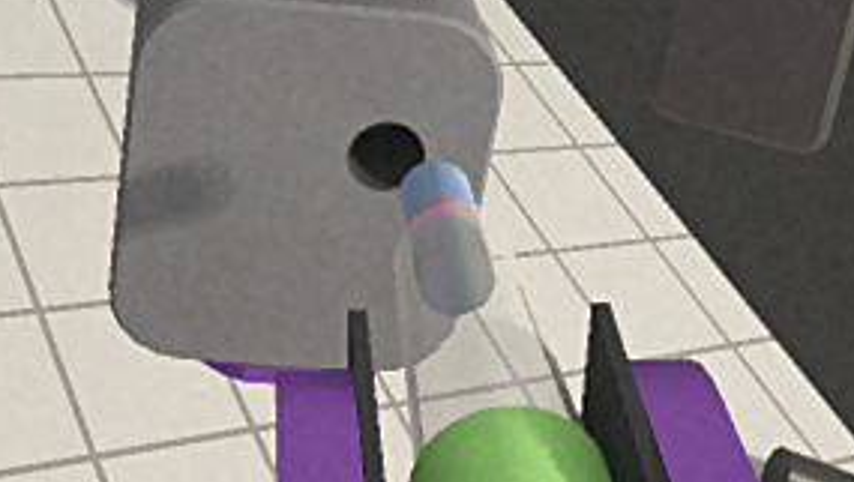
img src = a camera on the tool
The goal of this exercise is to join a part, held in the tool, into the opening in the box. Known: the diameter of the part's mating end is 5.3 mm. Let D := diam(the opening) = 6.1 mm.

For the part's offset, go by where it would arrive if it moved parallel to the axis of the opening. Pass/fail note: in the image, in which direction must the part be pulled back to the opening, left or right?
Left

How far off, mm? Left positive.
-3.1 mm

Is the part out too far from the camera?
No

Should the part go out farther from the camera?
Yes

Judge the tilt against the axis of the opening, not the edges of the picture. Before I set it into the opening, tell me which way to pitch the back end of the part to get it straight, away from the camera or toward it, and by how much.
Away from the camera by 3°
